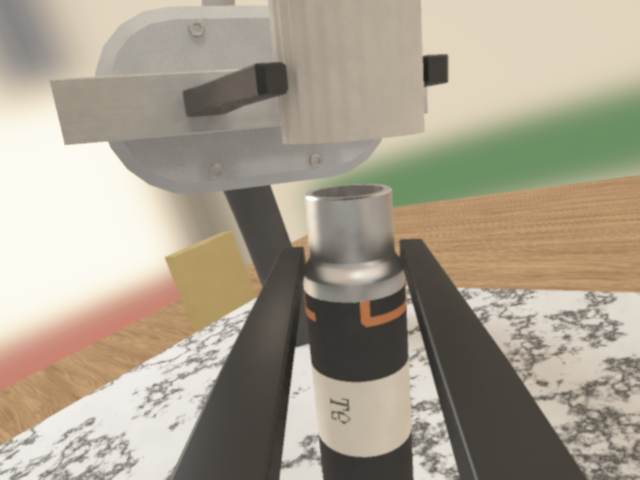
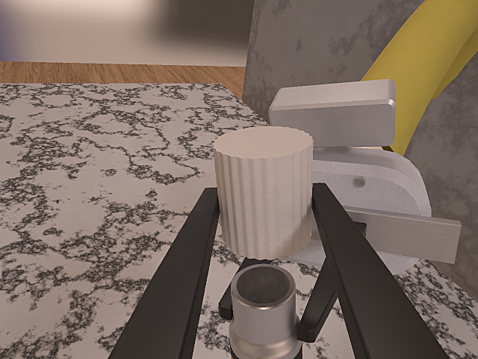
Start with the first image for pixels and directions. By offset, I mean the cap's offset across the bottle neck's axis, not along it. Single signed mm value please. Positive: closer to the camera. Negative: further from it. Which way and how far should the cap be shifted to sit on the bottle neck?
-8.6
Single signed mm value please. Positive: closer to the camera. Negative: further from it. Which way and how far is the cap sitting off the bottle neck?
8.6
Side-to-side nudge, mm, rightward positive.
-1.7 mm
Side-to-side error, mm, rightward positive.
1.7 mm
